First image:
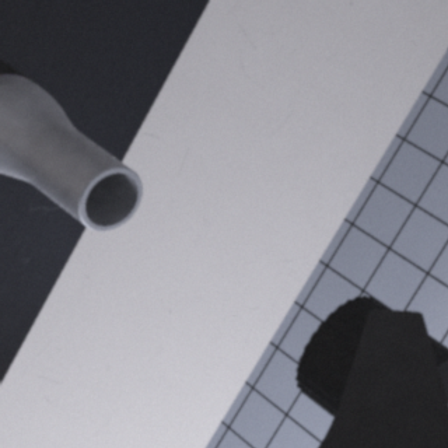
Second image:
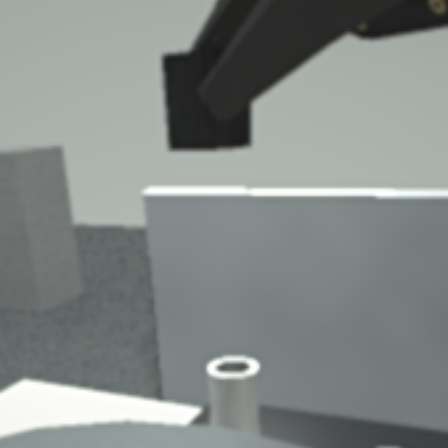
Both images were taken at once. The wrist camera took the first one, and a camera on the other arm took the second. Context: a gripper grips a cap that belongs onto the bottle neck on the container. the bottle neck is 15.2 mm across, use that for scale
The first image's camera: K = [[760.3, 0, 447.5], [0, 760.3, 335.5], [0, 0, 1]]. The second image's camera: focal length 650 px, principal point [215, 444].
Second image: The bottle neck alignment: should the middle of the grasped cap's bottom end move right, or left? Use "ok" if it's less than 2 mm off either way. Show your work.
Leading end at [210, 147], bottle neck at [232, 367]
Gap along the axis ≈ 61.1 mm
Pushed straight on, it lands at [220, 369]
Its miss has a component of 12.2 px left
Scale that way ≈ 3.3 px/mm
Offset = 12.2 / 3.3 = 3.7 mm
Final answer: Right
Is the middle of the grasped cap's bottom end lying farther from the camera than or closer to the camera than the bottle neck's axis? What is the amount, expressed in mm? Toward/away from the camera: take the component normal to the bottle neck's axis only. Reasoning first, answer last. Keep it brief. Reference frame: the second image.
The second image: leading end at [210, 147], bottle neck at [232, 367]
The first image: leading end at [338, 345], bottle neck at [112, 200]
Let g be the gap along the axis, d the offset away from the second image's camera, and s the offset to the right in the second image
s ≈ -3.7 mm
In the second image it looks 56.4 mm out along the axis: 0.93 g + 0.36 d = 56.4
In the first image it looks -3.4 mm across the axis (down is positive): 0.78 d + 0.63 s = -3.4
Solving: g = 61.2 mm, d = -1.4 mm
Final answer: 1.4 mm closer
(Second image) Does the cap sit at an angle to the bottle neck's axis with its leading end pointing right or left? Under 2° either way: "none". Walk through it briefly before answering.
Leading end at [210, 147]
20 mm back along its center line: [206, 57]
If it were straight, that would be at [206, 57]
The difference has a component of 0.0 px left
At about 4.1 px/mm, that's 0.0 / 4.1 = 0.0 mm
Its tail end leans asin(0.0 / 20) = 0° that way
Final answer: none
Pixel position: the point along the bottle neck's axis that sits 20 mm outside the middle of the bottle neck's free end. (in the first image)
[175, 247]
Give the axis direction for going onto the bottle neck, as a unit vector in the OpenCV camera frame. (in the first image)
[-0.78, -0.53, 0.34]
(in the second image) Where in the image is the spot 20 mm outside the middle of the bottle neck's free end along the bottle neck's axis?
[230, 302]
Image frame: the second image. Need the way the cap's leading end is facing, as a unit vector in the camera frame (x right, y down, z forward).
[0.05, 0.88, 0.47]
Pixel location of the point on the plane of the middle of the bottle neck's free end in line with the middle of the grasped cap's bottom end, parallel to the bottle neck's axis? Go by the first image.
[128, 192]
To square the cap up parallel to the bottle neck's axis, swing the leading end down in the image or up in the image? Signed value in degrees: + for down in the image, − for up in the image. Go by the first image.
0
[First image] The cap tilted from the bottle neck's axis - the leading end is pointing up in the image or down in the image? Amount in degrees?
0°
